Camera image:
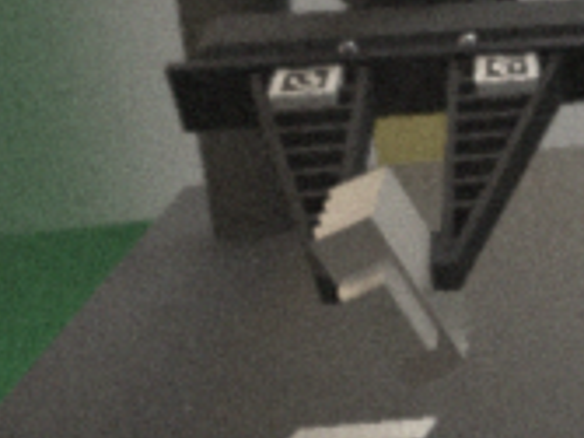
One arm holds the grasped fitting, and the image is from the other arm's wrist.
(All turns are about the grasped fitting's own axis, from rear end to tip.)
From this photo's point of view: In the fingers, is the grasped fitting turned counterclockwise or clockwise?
Counterclockwise
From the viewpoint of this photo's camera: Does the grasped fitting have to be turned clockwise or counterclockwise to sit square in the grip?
Clockwise
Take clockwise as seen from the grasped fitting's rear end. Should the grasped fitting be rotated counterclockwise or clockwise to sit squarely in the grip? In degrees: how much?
21° counterclockwise
